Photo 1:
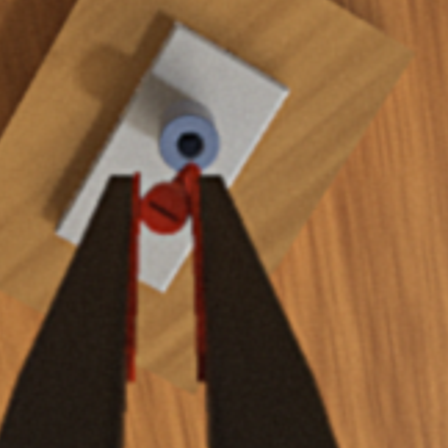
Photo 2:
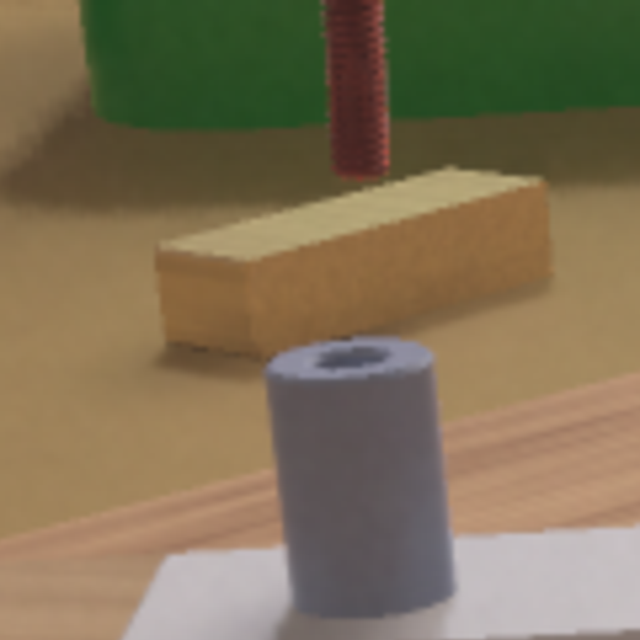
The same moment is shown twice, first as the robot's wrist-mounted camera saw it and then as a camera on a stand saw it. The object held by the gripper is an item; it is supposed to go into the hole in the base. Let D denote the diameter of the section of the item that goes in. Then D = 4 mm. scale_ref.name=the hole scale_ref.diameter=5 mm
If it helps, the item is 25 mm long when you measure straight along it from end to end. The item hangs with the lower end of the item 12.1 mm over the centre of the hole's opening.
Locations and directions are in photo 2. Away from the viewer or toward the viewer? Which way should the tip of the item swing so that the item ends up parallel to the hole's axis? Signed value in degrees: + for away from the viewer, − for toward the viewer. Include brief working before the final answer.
If it were straight, the item would be seen about 79° from end-on
It's seen about 69° from end-on
Its tail end leans 79 - 69 = 10° toward the viewer, so its tip points away from the viewer
Final answer: -10

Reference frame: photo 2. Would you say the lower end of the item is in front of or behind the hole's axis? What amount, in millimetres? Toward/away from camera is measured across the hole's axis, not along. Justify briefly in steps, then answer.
Photo 2: tip at (360, 170), hole at (348, 358)
Photo 1: tip at (191, 172), hole at (189, 144)
Let g be the gap along the axis, d the offset away from photo 2's camera, and s the offset to the right in photo 2
s ≈ 2.2 mm
In photo 2 it looks 12.0 mm out along the axis: 0.97 g + 0.22 d = 12.0
In photo 1 it looks -0.2 mm across the axis (right is positive): 0.87 d - 0.49 s = -0.2
Solving: g = 12.1 mm, d = 1.0 mm
Final answer: Behind, 1.0 mm
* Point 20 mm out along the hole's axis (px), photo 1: (192, 170)
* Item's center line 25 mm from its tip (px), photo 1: (164, 210)
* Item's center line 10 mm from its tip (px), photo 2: (353, 20)
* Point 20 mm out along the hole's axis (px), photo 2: (314, 52)
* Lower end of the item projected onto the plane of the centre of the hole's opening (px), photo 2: (380, 352)
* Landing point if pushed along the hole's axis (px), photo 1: (189, 157)

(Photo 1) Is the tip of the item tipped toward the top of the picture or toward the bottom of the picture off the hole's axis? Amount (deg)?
Down, 1°

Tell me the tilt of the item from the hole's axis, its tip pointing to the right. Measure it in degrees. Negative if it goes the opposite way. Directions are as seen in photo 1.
11
